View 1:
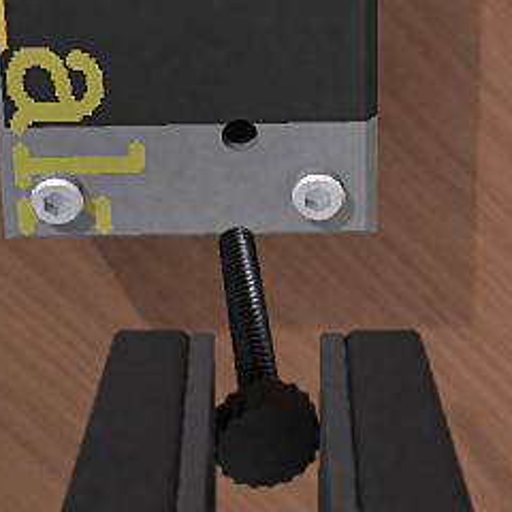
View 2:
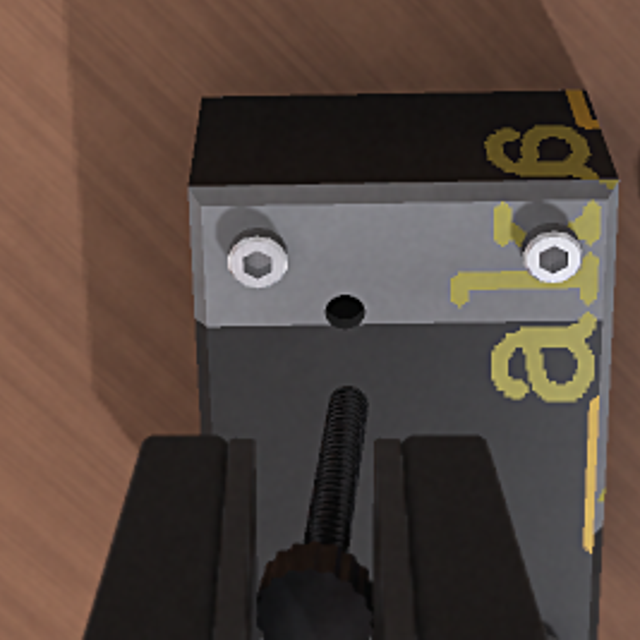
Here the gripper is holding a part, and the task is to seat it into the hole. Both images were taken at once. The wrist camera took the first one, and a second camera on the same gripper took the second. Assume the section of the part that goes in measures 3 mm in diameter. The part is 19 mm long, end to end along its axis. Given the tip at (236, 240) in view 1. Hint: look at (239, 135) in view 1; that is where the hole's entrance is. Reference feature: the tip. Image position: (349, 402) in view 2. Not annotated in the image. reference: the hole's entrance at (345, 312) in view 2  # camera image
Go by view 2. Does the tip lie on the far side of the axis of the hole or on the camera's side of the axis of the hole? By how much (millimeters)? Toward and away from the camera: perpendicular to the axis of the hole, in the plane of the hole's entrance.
camera's side, 1.6 mm

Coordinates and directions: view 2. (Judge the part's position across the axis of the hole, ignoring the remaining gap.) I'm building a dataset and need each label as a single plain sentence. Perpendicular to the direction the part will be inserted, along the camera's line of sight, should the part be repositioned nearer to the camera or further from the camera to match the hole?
It should be repositioned further from the camera.

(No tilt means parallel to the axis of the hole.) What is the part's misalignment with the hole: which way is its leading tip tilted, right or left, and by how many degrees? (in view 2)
Right, 8 degrees

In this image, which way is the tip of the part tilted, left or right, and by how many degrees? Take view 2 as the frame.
Right, 8 degrees

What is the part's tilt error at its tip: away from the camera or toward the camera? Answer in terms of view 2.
The tip is off by 4° away from the camera.
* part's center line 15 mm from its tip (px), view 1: (260, 395)
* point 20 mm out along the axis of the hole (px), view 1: (234, 295)
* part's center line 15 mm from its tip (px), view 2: (322, 565)
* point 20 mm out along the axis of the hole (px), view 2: (351, 510)
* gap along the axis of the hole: 11.9 mm
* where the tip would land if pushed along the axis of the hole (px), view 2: (345, 295)
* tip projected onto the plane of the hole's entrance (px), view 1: (239, 151)

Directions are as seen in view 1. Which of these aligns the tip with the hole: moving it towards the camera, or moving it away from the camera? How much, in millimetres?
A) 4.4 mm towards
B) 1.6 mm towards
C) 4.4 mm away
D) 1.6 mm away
B

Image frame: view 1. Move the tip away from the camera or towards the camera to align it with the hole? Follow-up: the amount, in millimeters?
towards, 1.6 mm
